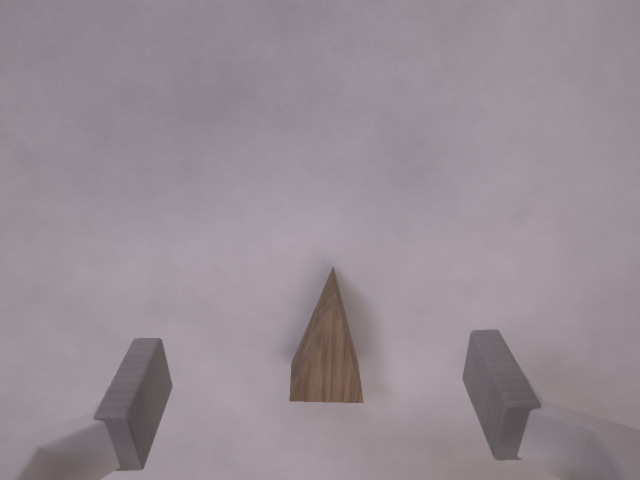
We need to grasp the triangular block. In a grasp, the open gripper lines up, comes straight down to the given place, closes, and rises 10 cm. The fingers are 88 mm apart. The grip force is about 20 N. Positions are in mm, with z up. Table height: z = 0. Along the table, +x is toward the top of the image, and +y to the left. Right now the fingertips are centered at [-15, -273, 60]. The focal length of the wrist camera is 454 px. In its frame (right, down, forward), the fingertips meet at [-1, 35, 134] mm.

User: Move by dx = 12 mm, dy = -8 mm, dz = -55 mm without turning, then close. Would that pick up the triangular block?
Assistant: No

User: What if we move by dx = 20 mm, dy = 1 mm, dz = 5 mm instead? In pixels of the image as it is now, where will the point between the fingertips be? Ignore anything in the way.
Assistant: [313, 316]

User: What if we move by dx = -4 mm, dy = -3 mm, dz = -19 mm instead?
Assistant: [325, 329]

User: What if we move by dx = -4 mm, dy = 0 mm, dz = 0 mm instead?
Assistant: [317, 368]
